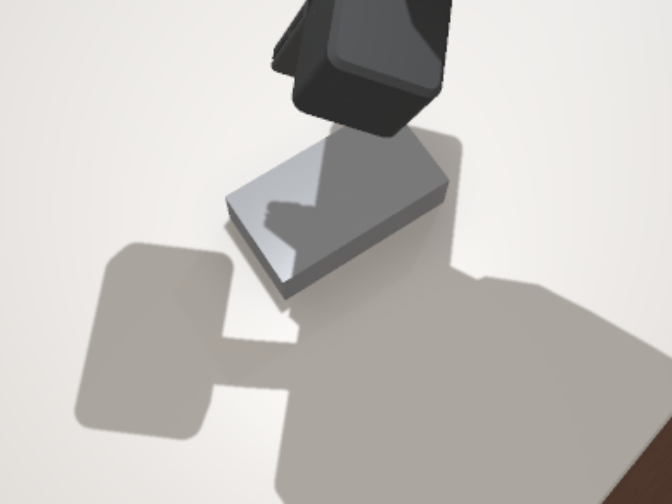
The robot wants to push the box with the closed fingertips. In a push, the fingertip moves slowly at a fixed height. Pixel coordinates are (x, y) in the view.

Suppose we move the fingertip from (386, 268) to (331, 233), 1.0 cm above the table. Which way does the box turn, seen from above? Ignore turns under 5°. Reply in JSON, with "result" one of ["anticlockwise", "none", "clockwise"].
{"result": "clockwise"}
